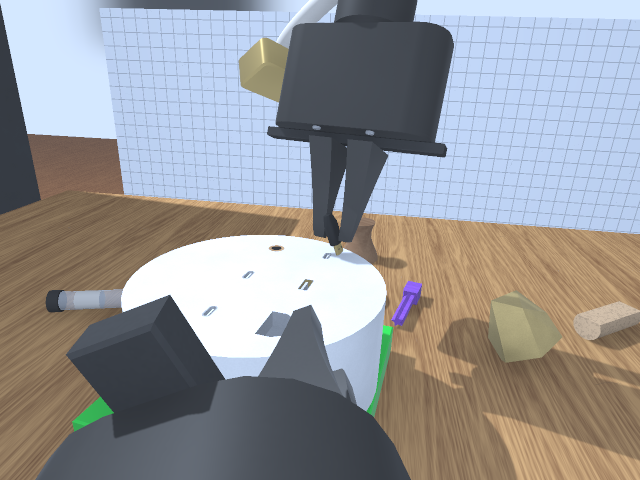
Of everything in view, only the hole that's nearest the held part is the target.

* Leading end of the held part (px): [339, 252]
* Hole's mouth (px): [327, 255]
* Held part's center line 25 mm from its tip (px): [328, 216]
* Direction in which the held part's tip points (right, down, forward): [0.30, 0.91, 0.27]
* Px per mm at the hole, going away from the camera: 0.6
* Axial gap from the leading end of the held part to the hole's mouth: 1.6 mm
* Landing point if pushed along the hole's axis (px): [339, 255]
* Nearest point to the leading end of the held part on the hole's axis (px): [327, 253]

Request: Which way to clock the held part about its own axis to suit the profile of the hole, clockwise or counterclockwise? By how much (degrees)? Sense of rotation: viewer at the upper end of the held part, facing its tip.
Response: Unclear from this view: probably between 10° clockwise and 26° counterclockwise. I'd look again from closer, or from another side.

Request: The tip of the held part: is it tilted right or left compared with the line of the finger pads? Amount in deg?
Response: Right, 20°

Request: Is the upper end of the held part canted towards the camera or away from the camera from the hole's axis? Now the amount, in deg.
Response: Away, 4°

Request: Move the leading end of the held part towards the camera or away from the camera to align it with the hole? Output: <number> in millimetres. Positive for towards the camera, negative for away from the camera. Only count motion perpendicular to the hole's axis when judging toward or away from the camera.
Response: 2.0

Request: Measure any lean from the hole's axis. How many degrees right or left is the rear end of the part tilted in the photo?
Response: 20° left.

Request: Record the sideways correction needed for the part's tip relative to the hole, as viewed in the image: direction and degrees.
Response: Left, 20°

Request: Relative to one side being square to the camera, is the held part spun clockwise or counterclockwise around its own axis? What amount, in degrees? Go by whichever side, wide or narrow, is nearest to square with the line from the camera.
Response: Unclear from this view: somewhere between 59° clockwise and 23° clockwise. I'd look again from closer, or from another side.
